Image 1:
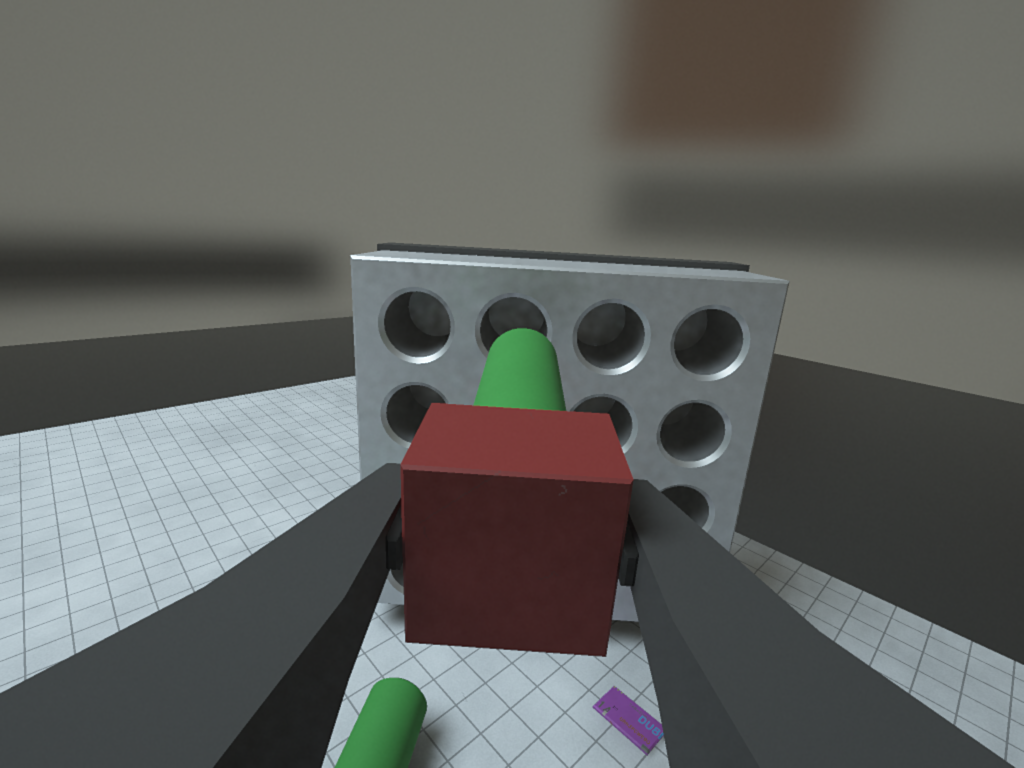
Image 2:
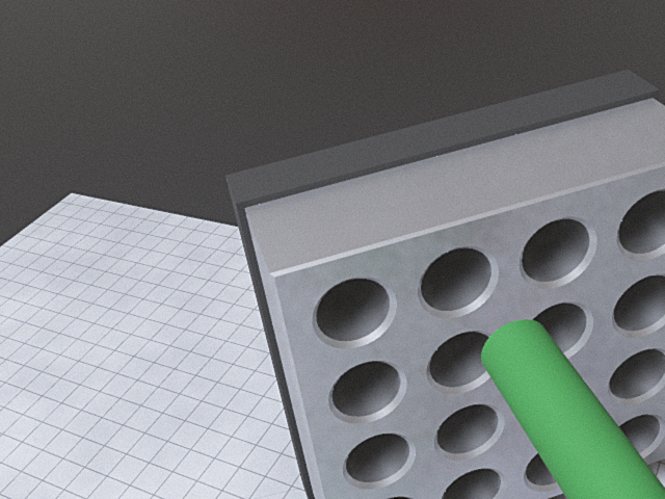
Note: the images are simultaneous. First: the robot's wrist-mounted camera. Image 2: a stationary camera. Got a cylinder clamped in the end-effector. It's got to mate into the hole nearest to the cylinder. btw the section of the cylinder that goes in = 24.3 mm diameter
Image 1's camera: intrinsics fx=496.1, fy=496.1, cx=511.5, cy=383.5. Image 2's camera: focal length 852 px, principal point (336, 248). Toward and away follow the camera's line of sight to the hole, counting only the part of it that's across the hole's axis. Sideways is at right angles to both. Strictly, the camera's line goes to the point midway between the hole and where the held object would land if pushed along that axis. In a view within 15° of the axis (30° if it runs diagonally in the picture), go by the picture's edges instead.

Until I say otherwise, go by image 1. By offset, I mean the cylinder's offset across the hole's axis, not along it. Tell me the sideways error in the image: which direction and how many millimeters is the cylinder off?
Right, 4.4 mm
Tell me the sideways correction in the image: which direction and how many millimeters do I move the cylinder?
Left, 4.4 mm
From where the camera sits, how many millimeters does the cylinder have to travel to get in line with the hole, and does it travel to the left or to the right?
4.4 mm, to the left
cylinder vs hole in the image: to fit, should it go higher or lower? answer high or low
high
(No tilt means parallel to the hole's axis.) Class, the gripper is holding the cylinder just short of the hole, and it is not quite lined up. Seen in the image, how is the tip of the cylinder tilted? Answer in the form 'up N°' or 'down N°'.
up 2°
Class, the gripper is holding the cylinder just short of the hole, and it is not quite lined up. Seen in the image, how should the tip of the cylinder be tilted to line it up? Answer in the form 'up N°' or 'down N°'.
down 2°
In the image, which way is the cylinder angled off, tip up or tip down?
Tip up
